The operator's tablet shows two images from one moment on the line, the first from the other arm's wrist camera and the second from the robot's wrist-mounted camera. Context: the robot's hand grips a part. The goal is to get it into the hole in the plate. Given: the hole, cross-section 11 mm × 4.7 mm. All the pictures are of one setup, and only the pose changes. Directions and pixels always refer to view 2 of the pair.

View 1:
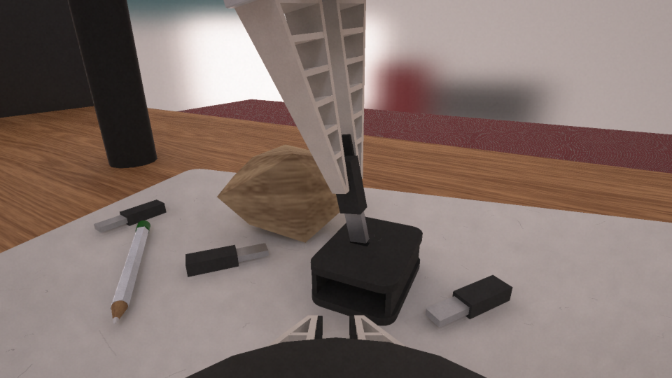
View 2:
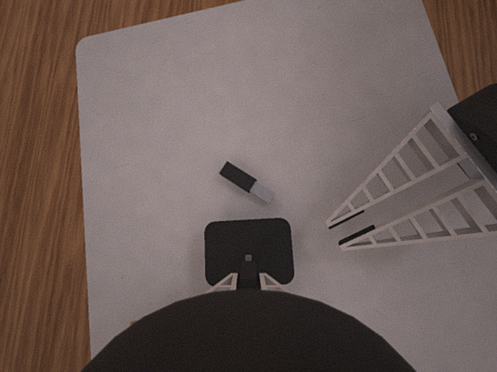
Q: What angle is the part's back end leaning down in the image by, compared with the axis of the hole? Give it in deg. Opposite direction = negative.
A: 10
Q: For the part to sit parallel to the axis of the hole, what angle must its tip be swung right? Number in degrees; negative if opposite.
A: 5
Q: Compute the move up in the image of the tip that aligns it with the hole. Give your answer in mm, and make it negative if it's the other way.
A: 0
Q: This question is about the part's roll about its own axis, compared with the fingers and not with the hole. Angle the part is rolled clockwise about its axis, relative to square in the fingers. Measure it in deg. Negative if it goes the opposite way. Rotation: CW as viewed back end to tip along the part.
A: 0

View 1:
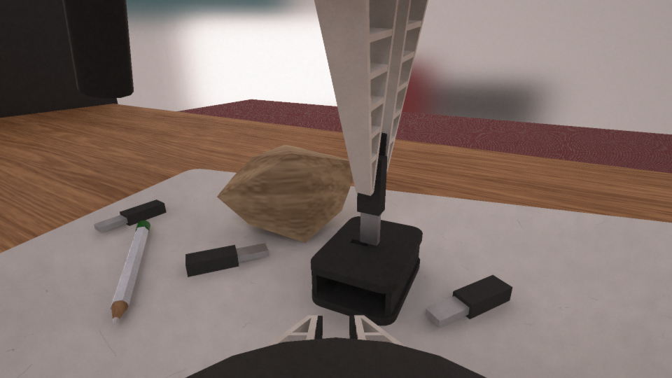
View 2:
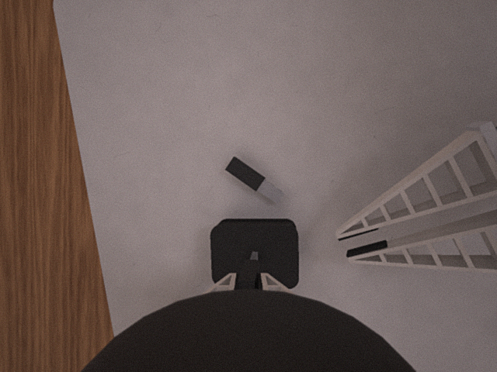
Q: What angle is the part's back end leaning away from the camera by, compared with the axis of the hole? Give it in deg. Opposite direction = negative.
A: 0
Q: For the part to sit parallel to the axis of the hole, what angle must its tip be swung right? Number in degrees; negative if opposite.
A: 0
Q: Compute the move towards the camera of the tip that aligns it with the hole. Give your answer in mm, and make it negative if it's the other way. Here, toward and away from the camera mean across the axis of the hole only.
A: -7
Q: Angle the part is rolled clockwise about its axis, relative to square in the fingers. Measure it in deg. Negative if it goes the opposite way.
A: 0

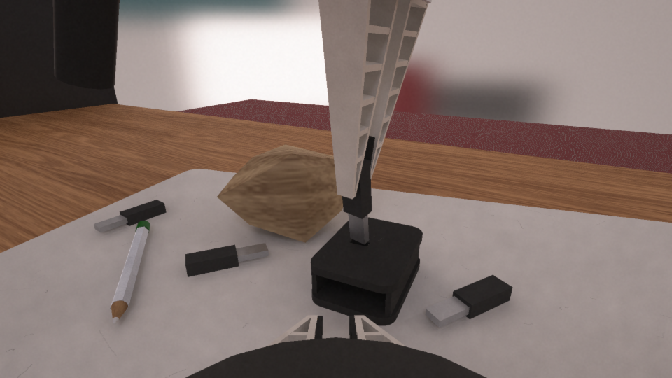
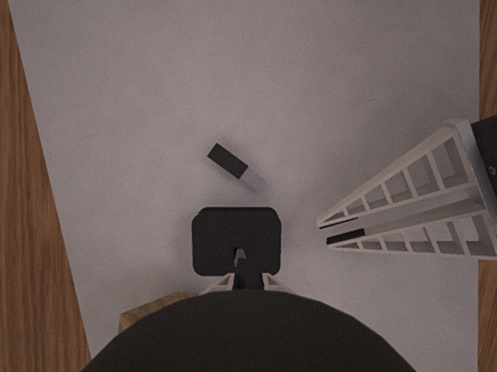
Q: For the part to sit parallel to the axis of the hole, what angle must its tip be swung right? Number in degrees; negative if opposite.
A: 10
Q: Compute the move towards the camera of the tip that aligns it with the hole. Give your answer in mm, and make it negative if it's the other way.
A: -1
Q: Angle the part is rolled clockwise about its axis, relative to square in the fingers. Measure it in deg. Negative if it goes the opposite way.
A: 15

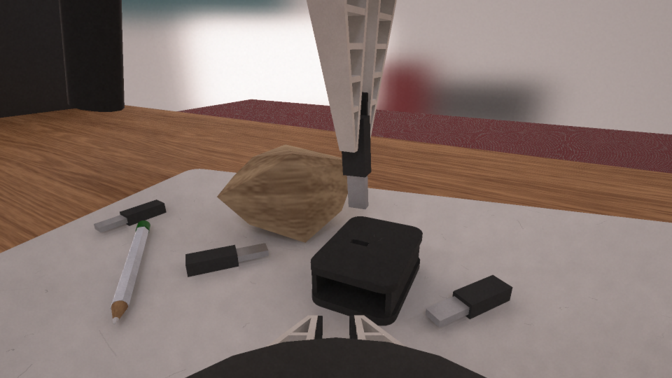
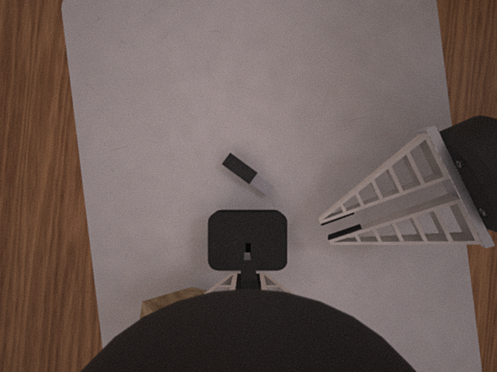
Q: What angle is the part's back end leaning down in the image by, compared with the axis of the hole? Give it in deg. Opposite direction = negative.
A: 3
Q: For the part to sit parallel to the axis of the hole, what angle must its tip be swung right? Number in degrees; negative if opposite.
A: 1
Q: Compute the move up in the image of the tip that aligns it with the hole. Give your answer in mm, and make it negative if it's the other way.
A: 1
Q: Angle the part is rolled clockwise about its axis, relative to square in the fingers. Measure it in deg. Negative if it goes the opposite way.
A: 0

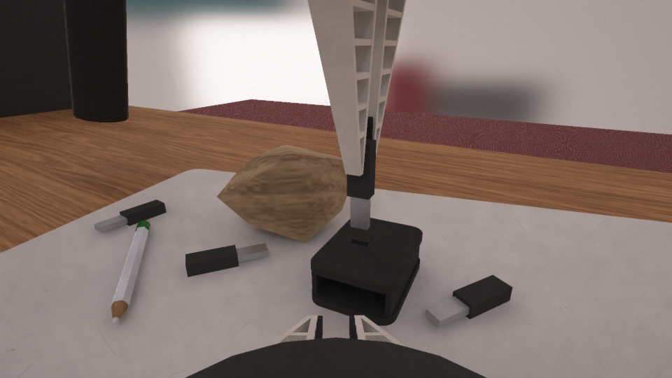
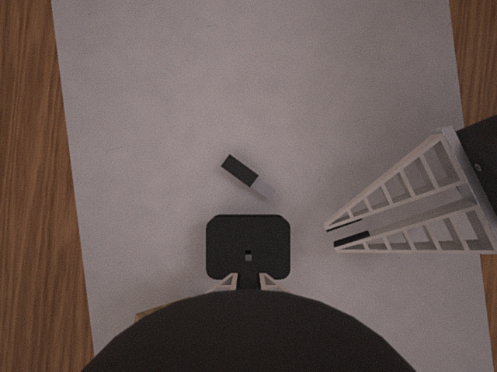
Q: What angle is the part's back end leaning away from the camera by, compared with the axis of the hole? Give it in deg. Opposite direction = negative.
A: 0
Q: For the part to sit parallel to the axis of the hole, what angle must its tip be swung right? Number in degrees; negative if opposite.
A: 0
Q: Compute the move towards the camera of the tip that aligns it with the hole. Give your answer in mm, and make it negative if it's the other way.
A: 0
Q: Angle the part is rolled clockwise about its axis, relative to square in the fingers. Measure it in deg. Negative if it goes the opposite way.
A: 0
